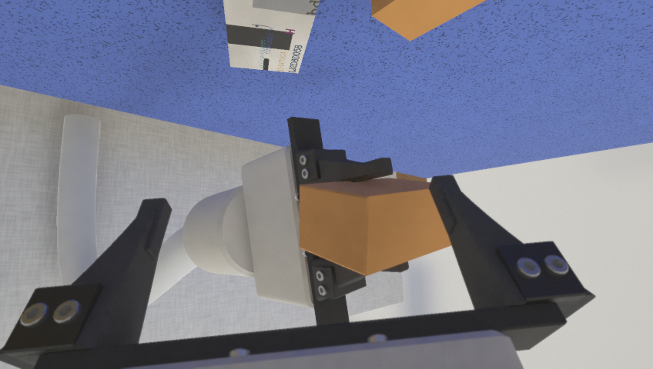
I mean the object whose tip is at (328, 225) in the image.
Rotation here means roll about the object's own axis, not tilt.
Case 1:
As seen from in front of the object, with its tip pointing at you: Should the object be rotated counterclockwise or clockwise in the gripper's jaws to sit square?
counterclockwise
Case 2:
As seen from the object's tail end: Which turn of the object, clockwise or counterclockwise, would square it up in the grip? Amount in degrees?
clockwise, 14.8°
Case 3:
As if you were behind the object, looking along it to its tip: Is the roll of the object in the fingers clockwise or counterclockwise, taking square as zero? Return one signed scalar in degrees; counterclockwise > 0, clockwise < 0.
+14.8
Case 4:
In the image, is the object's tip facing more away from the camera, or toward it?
toward
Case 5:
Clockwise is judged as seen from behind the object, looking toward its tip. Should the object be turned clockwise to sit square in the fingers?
yes
